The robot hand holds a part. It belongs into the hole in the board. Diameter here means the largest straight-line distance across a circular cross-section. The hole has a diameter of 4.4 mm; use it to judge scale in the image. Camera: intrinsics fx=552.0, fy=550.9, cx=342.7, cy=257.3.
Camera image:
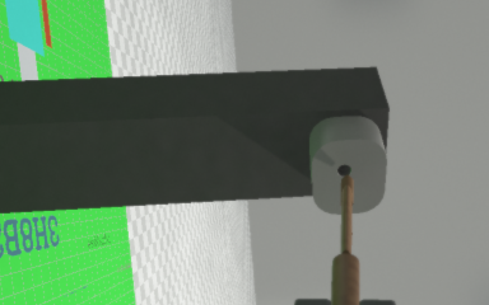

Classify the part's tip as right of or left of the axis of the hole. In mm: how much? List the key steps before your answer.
Tip at (347,177), hole at (344,170)
Gap along the axis ≈ 1.9 mm
Pushed straight in, it lands at (346,173)
Its miss has a component of 1.6 px right
Scale that way ≈ 3.13 px/mm
Offset = 1.6 / 3.13 = 0.5 mm
=> 0.5 mm right

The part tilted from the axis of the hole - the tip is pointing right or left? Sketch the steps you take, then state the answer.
Tip at (347,177)
50 mm back along its center line: (345,296)
If it were straight, that would be at (367,294)
The difference has a component of 22.5 px left
At about 3.93 px/mm, that's 22.5 / 3.93 = 5.7 mm
Its back end leans asin(5.7 / 50) = 7° that way, so its tip points right
=> Right

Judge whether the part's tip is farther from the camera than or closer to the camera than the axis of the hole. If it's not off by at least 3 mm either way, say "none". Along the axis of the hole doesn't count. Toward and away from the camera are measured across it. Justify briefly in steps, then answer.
Tip at (347,177), hole at (344,170)
Gap along the axis ≈ 1.9 mm
Pushed straight in, it lands at (346,173)
Its miss has a component of 3.5 px farther from the camera
Scale that way ≈ 2.55 px/mm
Offset = 3.5 / 2.55 = 1.4 mm
=> none
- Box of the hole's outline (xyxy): [337, 165, 351, 176]
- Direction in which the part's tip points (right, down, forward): [0.01, -0.71, 0.70]
